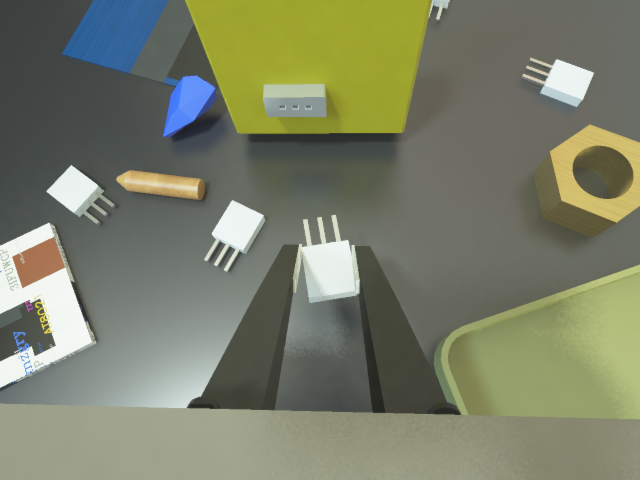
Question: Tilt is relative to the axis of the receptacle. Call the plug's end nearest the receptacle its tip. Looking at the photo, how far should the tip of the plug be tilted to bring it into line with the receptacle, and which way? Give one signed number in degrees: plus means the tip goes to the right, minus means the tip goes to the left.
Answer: 10°
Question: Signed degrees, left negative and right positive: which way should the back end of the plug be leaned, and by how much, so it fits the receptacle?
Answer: -10°
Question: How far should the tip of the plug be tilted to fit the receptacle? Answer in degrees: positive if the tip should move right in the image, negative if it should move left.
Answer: +10°
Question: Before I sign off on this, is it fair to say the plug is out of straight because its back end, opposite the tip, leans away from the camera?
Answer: No
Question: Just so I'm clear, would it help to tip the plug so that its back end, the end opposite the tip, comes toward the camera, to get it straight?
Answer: No
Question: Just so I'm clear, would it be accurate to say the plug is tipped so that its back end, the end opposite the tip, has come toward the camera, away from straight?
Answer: Yes
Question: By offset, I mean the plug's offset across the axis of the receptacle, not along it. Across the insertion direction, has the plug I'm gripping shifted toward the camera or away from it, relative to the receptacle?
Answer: It has shifted toward the camera.
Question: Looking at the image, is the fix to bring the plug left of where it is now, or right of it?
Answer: The fix is to bring it left.
